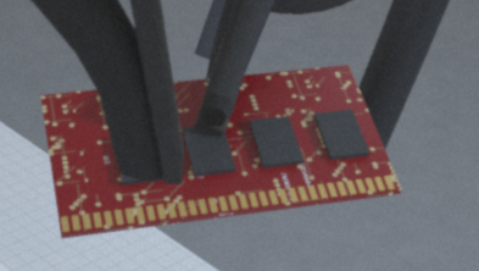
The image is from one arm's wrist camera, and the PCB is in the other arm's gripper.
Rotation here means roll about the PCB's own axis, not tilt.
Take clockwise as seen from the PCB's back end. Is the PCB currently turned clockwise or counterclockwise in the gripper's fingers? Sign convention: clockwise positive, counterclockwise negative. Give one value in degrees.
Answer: 14
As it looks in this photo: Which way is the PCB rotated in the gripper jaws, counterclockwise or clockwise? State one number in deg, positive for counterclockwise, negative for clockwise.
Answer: 14
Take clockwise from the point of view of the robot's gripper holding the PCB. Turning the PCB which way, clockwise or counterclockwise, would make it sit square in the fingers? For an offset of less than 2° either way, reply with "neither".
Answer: Counterclockwise
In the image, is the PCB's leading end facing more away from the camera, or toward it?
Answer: Toward
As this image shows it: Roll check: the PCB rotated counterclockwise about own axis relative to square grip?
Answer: Yes
